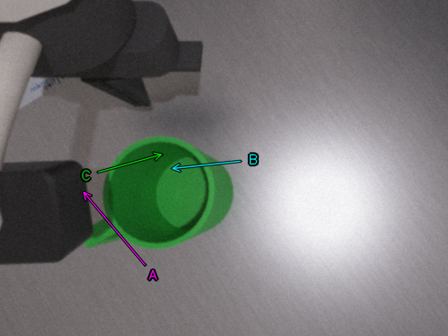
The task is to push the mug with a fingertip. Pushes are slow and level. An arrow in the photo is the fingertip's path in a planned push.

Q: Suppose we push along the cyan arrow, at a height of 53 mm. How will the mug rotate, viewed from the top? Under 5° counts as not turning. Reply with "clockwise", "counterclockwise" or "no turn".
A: counterclockwise
